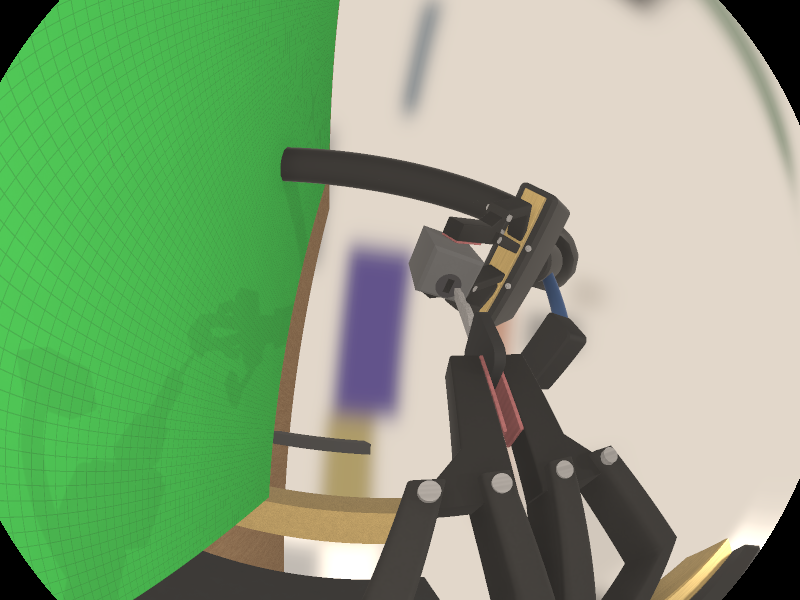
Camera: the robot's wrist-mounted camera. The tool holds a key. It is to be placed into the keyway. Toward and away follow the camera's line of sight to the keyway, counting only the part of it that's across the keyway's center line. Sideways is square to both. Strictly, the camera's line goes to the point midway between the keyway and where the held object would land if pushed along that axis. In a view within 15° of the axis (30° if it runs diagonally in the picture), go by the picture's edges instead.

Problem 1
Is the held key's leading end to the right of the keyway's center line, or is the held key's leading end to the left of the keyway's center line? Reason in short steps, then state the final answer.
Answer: Leading end at (457, 289), keyway at (448, 286)
Gap along the axis ≈ 4.8 mm
Pushed straight in, it lands at (454, 284)
Its miss has a component of 6.0 px to the right
Scale that way ≈ 2.14 px/mm
Offset = 6.0 / 2.14 = 2.8 mm
Answer: right
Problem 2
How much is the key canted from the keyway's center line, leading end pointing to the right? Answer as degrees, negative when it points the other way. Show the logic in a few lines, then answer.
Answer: Leading end at (457, 289)
30 mm back along its center line: (473, 332)
If it were straight, that would be at (477, 330)
The difference has a component of 4.4 px to the left
At about 2.74 px/mm, that's 4.4 / 2.74 = 1.6 mm
Its back end leans asin(1.6 / 30) = 3° that way, so its leading end points to the right
Answer: +3
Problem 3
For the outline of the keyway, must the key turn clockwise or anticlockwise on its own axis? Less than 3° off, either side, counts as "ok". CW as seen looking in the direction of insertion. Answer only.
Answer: clockwise
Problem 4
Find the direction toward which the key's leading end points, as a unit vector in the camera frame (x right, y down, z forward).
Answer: [0.00, -0.55, 0.83]
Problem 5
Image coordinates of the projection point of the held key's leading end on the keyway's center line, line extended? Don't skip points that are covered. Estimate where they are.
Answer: (450, 291)
